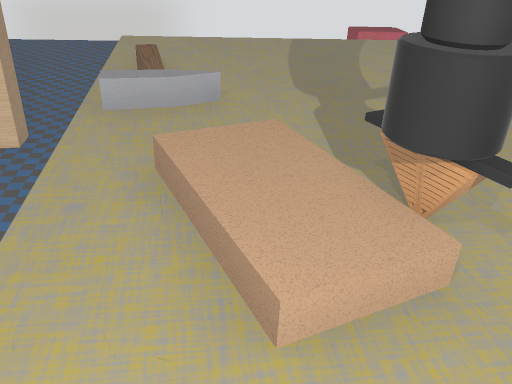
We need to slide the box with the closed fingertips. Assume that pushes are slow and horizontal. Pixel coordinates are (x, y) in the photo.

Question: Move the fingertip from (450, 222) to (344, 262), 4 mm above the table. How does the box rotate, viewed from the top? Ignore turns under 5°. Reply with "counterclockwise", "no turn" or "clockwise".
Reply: clockwise
